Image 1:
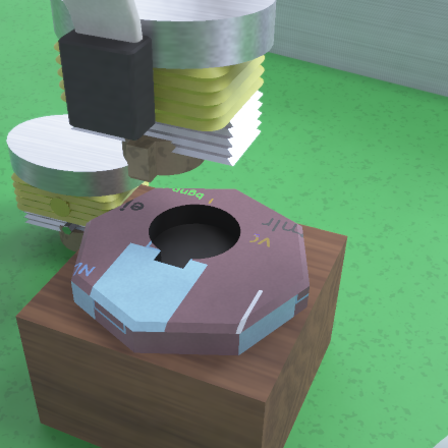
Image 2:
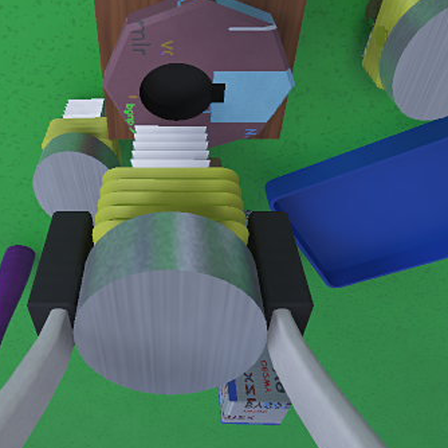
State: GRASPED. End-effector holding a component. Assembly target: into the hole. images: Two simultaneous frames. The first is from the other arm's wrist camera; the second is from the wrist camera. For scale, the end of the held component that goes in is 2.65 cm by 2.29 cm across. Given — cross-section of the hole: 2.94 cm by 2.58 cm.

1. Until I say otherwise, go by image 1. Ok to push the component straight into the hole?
Not yet. Move the component 0.73 cm right and 0.60 cm to the near side. Then slide it straight in.
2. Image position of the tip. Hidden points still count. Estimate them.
(165,153)
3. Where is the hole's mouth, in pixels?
(194,230)
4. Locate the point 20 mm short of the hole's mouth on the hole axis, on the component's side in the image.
(193,168)
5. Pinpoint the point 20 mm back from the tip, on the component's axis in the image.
(163,83)
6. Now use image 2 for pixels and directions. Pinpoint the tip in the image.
(170,163)
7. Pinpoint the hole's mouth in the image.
(176,93)
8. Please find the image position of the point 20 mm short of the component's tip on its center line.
(170,229)
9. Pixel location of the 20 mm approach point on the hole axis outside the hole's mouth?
(177,139)
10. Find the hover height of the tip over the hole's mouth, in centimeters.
2.11
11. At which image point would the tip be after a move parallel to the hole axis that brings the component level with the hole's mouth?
(170,113)
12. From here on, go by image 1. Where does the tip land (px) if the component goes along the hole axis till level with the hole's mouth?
(168,218)
